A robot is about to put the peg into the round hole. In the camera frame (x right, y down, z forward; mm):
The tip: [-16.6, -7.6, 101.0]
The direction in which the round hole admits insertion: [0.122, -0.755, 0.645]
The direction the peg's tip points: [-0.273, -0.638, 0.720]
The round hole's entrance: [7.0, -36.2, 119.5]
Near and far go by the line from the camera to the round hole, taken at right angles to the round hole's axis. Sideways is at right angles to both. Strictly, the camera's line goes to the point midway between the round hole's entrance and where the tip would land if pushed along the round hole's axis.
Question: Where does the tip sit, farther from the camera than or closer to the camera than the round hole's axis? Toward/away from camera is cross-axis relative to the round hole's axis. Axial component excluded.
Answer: Farther
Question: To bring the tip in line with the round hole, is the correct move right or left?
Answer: Right
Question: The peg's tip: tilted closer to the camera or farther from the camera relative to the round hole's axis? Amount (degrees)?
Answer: 13° farther
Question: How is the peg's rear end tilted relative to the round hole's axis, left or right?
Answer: Right
